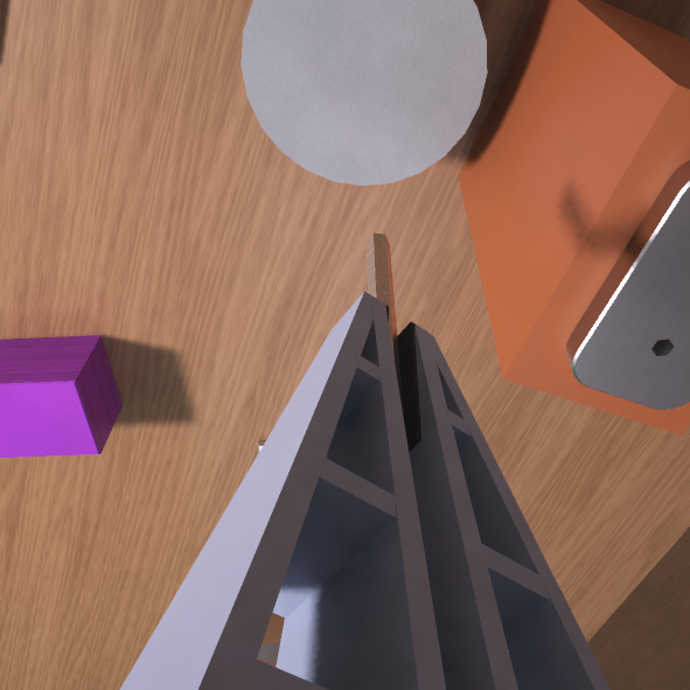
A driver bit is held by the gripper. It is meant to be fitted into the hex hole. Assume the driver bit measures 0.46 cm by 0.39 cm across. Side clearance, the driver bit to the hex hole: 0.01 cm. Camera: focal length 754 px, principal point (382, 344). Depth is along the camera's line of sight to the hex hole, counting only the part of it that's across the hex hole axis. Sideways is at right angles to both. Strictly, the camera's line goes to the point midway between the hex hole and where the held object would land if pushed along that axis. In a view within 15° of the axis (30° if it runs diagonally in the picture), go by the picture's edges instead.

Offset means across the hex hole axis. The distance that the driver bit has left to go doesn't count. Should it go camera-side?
No.
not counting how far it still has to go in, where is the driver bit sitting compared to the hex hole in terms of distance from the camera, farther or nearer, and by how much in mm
nearer, 47.0 mm
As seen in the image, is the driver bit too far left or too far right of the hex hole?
Too far left
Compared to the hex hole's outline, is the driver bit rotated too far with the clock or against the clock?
with
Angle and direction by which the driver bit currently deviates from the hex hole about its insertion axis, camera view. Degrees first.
16° clockwise
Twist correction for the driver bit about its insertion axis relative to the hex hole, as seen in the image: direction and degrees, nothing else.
counterclockwise 16°
